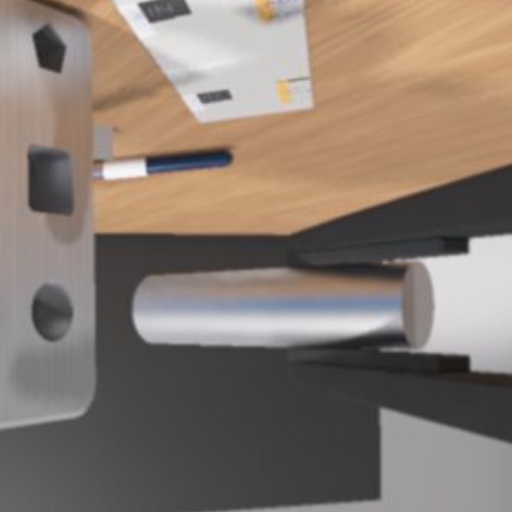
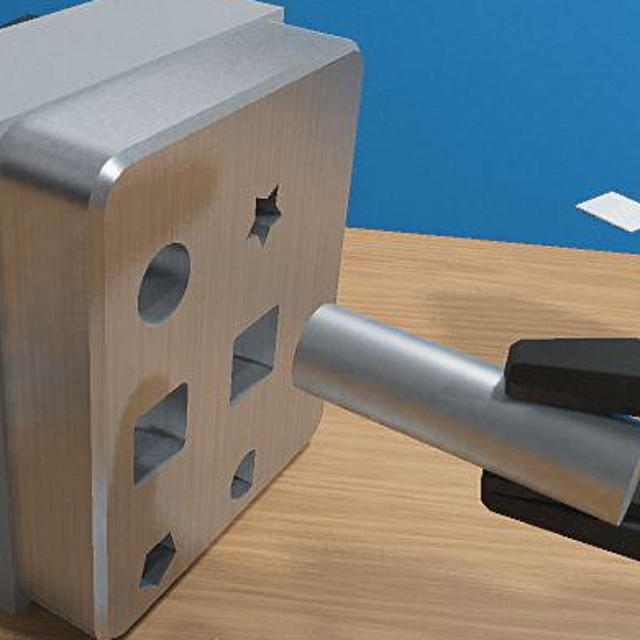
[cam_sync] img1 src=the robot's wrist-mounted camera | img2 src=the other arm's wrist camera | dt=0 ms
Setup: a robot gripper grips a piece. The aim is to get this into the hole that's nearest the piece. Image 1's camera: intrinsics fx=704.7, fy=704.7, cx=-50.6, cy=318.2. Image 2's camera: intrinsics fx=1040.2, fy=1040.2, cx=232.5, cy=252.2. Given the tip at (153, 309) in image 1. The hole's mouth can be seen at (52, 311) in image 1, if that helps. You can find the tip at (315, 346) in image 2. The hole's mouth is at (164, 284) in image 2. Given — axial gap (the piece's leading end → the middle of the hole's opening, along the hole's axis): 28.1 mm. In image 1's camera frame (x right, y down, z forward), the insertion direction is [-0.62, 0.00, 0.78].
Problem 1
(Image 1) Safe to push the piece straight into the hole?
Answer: Yes. It's lined up and straight, so guide it straight in.
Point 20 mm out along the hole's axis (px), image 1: (121, 310)
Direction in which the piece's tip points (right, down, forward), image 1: [-0.62, 0.00, 0.78]
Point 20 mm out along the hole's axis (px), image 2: (269, 326)
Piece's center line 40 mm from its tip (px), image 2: (578, 452)
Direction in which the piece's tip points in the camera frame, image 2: [-0.83, -0.31, 0.46]
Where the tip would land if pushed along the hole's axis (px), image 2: (164, 286)
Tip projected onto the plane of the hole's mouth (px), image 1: (53, 310)
